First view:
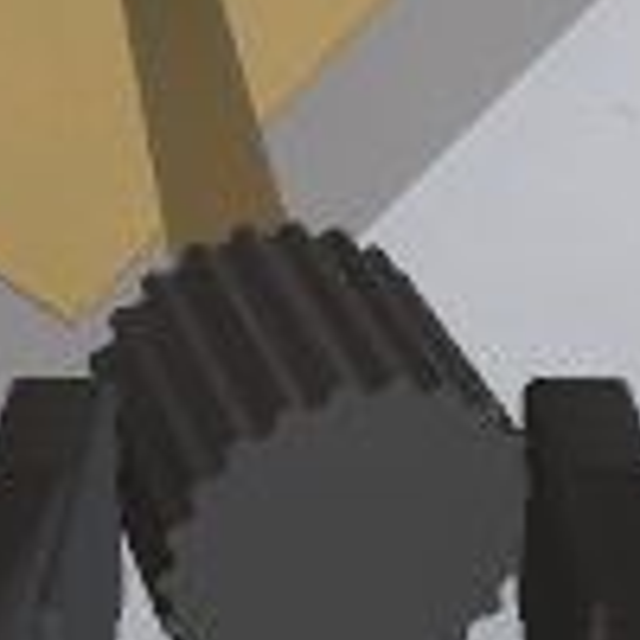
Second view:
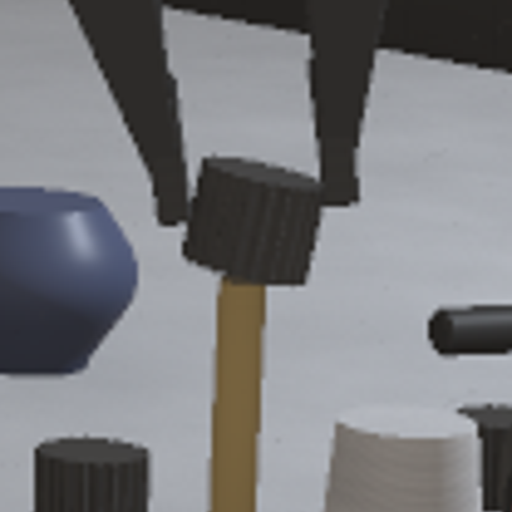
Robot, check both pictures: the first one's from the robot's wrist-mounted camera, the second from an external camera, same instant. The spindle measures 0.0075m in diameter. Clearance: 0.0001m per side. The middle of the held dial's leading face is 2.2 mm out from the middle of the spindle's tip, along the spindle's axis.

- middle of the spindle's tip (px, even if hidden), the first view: (252, 337)
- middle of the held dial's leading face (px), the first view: (258, 378)
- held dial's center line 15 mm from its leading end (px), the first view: (352, 546)
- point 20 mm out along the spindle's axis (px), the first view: (309, 575)
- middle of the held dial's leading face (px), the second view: (243, 268)
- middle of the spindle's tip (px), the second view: (242, 280)
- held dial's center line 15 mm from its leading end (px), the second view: (264, 175)
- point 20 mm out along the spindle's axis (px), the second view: (248, 154)
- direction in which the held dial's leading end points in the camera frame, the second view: [-0.19, 0.97, 0.16]
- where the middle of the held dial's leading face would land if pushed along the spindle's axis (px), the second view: (242, 282)
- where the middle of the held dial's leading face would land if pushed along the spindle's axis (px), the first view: (253, 356)
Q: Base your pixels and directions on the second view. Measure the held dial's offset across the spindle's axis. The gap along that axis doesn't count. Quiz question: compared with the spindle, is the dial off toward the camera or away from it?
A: Toward it
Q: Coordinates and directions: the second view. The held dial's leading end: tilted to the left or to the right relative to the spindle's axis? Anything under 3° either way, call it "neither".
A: left
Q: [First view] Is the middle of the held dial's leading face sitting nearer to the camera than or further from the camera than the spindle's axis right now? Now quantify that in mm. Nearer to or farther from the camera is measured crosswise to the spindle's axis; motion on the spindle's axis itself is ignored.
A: further, 1.3 mm
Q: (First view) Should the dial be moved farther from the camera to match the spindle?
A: No
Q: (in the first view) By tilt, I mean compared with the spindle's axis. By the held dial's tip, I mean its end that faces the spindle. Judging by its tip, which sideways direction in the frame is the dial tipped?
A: Left
